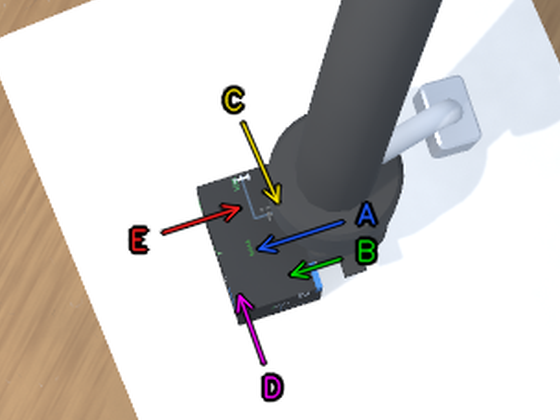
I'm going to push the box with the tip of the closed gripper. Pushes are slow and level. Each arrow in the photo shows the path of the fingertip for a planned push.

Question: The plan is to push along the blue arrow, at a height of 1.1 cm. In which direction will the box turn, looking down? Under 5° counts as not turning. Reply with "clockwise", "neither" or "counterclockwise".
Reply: neither
